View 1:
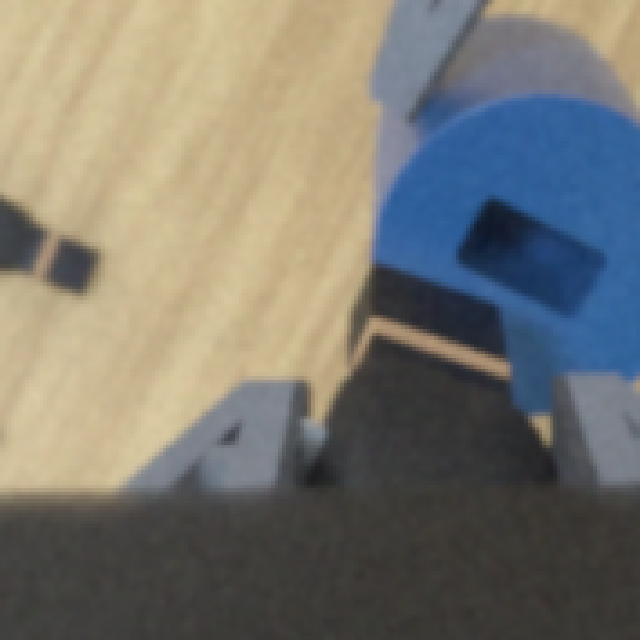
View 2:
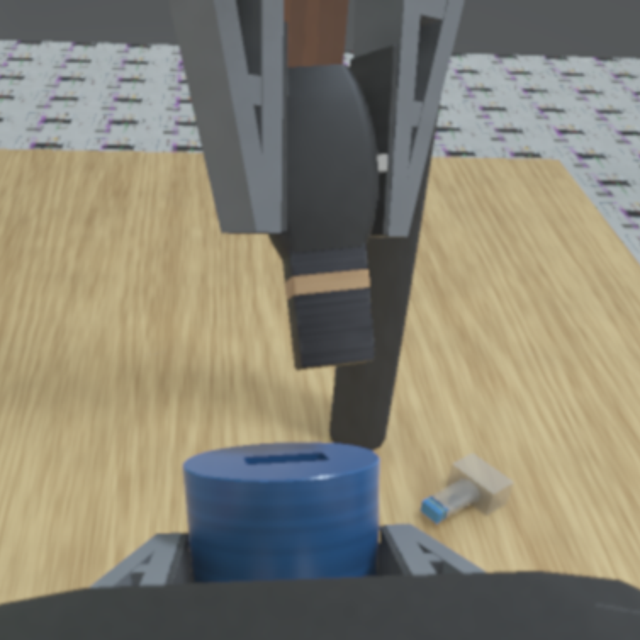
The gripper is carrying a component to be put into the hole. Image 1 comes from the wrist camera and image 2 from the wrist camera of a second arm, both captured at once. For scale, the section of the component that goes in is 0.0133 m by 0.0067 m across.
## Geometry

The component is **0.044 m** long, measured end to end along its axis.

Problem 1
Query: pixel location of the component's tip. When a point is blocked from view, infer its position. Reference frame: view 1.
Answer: (424, 310)
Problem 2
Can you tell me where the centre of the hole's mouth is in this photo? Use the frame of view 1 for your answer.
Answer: (531, 258)
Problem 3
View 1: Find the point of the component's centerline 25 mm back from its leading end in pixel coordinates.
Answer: (432, 451)
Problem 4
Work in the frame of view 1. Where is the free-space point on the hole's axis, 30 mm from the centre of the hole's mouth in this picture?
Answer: (558, 360)
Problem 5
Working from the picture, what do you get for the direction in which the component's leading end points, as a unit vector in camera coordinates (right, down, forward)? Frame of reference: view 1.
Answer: [-0.01, -0.58, 0.81]
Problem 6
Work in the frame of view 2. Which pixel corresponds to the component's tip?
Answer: (334, 365)
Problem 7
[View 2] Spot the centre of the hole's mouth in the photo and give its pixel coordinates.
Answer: (285, 458)
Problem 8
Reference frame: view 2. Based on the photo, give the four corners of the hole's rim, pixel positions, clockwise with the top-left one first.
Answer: (242, 456), (322, 452), (330, 460), (246, 465)
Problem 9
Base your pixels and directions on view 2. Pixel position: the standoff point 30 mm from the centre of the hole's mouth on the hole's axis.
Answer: (279, 270)
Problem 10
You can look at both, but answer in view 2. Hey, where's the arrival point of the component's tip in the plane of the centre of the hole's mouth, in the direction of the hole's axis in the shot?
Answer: (335, 449)
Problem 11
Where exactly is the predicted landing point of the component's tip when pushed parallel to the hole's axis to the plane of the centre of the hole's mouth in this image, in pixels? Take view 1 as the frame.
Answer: (421, 264)
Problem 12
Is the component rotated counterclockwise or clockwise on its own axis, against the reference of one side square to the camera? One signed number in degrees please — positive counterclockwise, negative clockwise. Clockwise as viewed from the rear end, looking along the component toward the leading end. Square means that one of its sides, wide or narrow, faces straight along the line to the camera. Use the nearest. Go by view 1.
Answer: -25
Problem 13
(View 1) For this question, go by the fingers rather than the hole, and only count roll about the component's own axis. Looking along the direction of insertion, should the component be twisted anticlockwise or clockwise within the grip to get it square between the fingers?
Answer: anticlockwise
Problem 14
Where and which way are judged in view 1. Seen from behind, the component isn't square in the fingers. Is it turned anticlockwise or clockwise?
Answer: clockwise
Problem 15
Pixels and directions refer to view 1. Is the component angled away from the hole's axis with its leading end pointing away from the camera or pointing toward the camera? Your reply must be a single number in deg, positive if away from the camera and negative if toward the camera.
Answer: -9
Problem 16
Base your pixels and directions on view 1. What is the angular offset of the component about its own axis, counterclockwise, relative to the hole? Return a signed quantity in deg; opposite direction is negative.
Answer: +5
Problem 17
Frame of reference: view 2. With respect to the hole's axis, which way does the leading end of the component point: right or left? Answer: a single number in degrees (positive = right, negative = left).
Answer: +5
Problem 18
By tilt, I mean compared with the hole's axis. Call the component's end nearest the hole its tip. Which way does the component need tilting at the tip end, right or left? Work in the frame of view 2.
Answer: Left
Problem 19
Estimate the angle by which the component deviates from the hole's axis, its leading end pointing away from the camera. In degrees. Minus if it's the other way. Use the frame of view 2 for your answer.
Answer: -7
